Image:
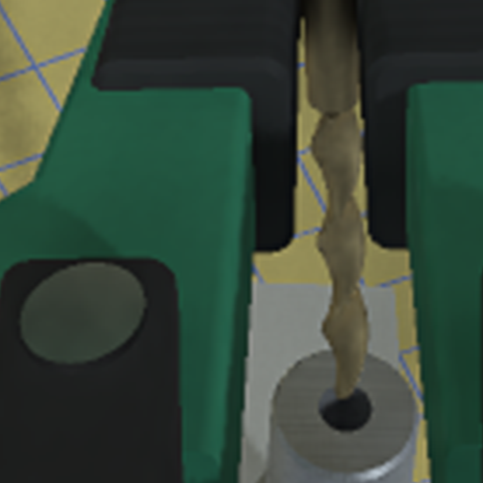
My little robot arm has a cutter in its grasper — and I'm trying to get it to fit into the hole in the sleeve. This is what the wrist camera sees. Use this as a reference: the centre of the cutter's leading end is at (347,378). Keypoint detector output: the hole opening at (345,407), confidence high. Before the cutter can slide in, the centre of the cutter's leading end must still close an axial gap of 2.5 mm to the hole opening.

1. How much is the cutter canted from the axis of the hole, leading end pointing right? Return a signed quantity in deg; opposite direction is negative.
5

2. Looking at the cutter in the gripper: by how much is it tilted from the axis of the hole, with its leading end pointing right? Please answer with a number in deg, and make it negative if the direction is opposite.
5

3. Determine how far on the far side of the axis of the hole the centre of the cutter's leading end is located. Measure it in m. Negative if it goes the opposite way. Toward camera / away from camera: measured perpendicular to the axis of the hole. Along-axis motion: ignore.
0.0006

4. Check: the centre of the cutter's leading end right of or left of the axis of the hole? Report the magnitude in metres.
left, 0.0001 m

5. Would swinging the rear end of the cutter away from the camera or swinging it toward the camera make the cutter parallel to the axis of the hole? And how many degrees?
away, 5°

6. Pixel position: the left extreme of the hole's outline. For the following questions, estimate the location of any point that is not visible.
(318,404)

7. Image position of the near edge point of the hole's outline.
(343,432)

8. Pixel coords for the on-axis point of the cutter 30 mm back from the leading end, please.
(333,95)

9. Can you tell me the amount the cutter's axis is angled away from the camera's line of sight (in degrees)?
36°

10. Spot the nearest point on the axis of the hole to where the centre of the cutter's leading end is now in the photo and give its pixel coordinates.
(347,385)

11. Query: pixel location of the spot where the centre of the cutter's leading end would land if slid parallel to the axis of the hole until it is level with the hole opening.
(345,401)

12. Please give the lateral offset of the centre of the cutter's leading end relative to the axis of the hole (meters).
0.0006 m
